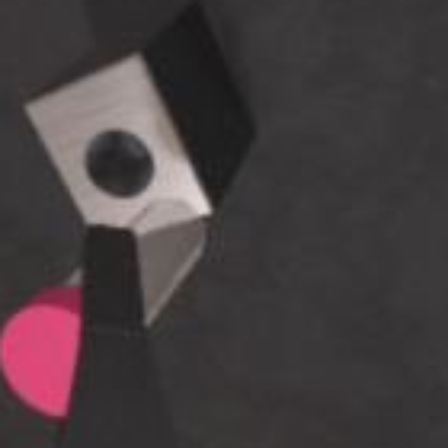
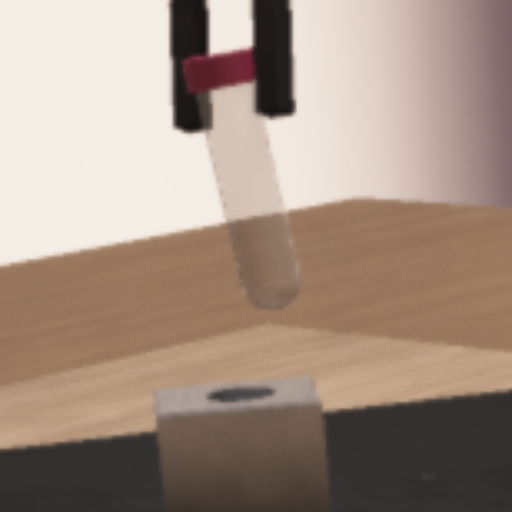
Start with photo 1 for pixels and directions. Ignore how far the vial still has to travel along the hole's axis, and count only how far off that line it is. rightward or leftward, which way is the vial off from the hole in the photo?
rightward

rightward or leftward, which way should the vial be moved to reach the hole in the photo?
leftward

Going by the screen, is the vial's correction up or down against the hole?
The correction is up on the screen.

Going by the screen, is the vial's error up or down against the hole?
The error is down on the screen.

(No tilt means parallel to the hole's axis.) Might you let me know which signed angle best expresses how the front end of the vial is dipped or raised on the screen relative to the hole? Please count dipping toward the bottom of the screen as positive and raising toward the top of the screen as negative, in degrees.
+8°
